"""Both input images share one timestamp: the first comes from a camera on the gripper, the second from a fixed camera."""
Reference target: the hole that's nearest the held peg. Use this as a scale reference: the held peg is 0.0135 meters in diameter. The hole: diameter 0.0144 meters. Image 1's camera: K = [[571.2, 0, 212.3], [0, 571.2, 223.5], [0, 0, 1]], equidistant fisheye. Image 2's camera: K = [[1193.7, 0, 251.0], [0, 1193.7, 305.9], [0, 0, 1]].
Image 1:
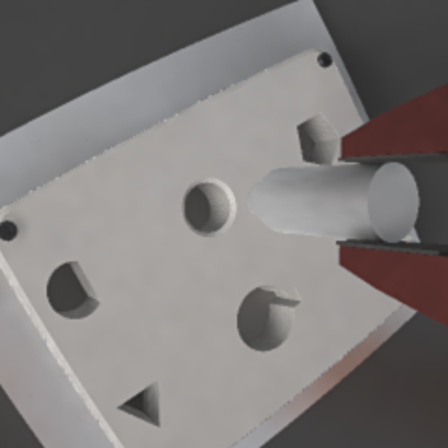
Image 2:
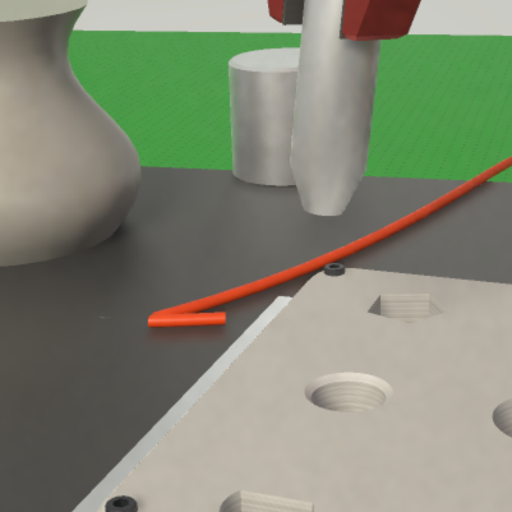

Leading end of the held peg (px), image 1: (260,199)
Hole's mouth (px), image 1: (209,207)
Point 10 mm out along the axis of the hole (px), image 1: (225,206)
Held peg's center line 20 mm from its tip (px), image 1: (321,200)
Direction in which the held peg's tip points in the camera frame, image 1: [-0.52, -0.04, 0.85]
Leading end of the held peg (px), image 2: (323,209)
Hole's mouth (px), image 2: (348,391)
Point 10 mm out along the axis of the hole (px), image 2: (348,343)
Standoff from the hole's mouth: 37.7 mm
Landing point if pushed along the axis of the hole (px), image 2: (325,400)
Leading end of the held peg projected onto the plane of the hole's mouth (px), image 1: (191,206)
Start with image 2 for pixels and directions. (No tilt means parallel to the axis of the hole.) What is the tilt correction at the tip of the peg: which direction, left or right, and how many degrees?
Right, 6°
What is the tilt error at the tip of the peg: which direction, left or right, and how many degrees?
Left, 6°
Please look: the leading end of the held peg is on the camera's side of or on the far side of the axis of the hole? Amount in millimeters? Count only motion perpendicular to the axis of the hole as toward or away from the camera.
3.6 mm to the camera's side
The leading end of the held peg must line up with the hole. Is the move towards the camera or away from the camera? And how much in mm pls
3.6 mm away
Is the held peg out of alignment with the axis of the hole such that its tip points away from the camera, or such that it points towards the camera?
Towards
